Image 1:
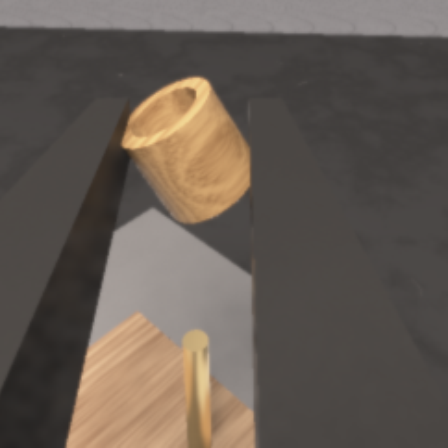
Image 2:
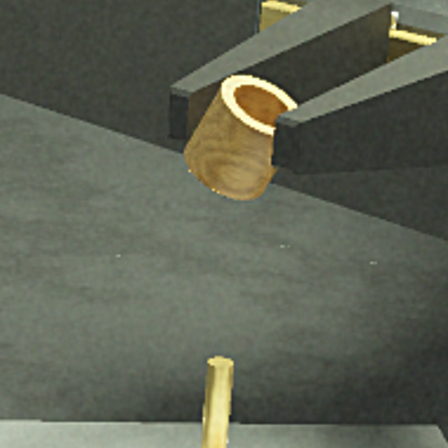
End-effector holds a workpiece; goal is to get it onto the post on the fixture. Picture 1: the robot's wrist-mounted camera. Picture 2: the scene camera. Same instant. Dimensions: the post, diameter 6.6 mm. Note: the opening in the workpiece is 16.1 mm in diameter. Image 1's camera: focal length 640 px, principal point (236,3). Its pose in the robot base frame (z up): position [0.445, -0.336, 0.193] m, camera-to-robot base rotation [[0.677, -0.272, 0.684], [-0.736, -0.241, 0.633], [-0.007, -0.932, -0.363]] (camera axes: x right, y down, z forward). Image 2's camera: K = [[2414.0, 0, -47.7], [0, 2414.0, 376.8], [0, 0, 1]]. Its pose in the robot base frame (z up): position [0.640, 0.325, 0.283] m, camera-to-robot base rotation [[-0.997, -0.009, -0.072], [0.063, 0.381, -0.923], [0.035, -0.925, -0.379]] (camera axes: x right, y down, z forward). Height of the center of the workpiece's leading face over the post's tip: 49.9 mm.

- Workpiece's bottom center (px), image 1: (213,184)
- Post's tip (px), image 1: (195,340)
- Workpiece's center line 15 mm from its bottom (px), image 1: (179,134)
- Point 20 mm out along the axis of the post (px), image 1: (192,280)
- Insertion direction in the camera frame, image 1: [0.01, 0.93, 0.36]
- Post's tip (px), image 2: (220,362)
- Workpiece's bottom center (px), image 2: (224,170)
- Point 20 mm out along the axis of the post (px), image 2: (226,289)
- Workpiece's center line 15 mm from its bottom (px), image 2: (250,125)
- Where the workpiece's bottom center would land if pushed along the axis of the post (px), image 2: (209,353)
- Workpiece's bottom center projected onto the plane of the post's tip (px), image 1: (217,348)
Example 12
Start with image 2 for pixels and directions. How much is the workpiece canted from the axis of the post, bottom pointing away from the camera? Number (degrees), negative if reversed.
17
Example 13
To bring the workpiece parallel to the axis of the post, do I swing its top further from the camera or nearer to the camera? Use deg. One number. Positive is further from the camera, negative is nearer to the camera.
17
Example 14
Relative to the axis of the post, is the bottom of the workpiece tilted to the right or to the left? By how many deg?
22° left
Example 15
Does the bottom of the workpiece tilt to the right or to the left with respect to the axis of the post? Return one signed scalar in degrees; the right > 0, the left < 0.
-22
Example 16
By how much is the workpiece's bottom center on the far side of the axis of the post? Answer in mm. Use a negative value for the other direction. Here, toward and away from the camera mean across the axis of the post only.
5
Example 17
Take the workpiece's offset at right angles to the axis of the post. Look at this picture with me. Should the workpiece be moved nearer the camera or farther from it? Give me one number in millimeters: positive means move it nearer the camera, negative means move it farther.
+5 mm
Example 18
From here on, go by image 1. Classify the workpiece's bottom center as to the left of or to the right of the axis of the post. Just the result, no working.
Right
